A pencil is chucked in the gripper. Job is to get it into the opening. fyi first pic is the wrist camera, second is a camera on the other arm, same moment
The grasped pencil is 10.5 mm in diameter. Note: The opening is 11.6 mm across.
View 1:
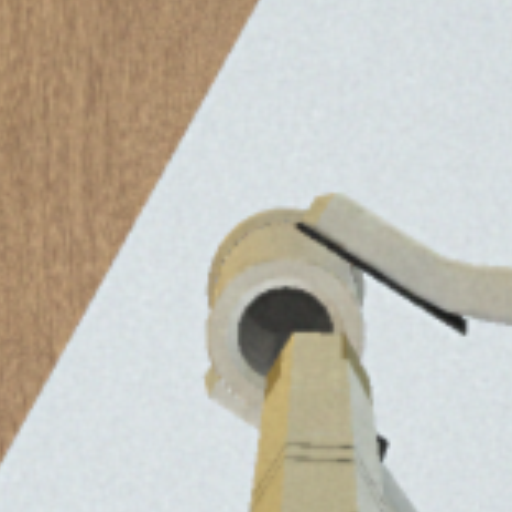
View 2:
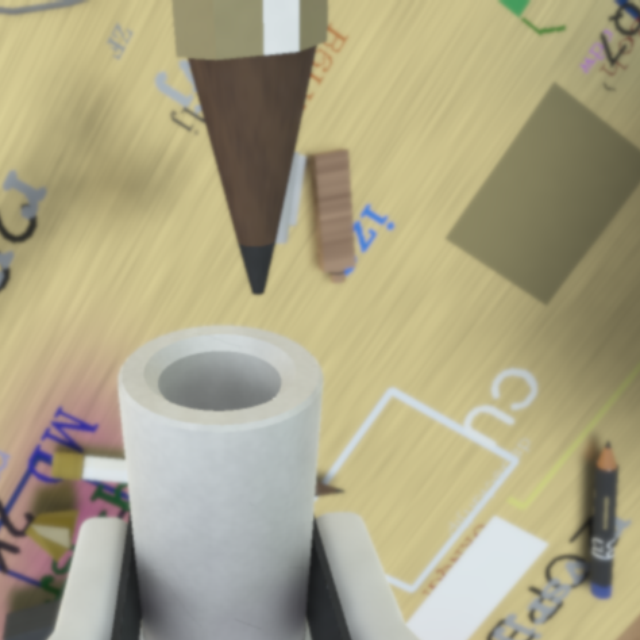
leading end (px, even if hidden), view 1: (318, 337)
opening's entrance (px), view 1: (285, 336)
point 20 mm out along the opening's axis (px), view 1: (285, 371)
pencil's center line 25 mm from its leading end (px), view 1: (318, 393)
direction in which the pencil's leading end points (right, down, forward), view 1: [0.07, -0.25, 0.97]
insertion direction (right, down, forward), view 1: [0.05, -0.21, 0.98]
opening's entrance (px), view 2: (219, 369)
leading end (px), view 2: (258, 292)
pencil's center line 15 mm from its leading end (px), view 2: (252, 101)
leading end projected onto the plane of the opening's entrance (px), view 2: (256, 380)
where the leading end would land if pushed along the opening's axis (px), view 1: (317, 323)

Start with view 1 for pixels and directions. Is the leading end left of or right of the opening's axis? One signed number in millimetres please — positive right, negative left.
3.7

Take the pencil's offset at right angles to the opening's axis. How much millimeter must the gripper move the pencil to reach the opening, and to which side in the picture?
3.7 mm to the left

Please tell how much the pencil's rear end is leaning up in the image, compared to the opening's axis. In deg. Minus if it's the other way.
-2

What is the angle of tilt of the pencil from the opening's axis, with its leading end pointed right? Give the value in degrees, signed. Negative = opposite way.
1

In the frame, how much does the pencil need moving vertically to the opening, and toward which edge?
1.6 mm, toward the bottom edge

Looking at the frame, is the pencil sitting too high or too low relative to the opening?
Too high
